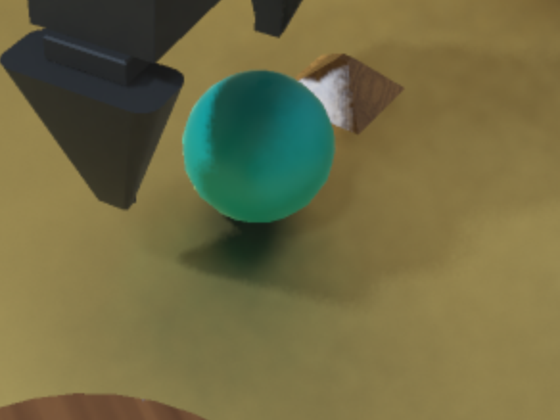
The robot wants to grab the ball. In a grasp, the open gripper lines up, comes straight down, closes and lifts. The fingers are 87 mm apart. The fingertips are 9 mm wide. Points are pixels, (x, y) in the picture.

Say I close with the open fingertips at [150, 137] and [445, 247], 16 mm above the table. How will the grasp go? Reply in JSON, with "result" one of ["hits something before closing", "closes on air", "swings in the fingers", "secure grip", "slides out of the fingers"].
{"result": "secure grip"}
